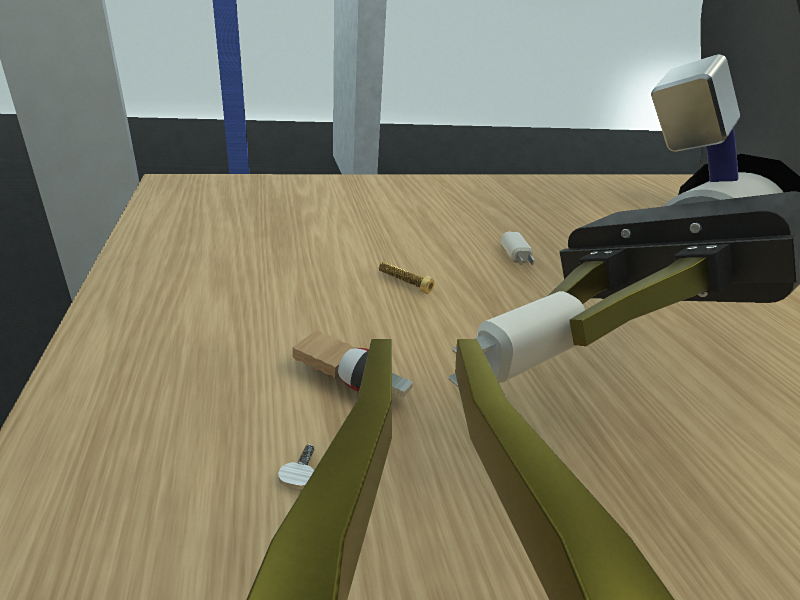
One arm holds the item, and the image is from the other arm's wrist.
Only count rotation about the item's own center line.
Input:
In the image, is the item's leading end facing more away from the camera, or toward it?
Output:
Toward
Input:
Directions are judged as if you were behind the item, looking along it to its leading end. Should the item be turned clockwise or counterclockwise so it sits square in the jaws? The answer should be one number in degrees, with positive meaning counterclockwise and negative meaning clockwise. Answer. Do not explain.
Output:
-25
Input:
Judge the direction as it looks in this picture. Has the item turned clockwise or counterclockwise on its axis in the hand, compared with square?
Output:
Clockwise
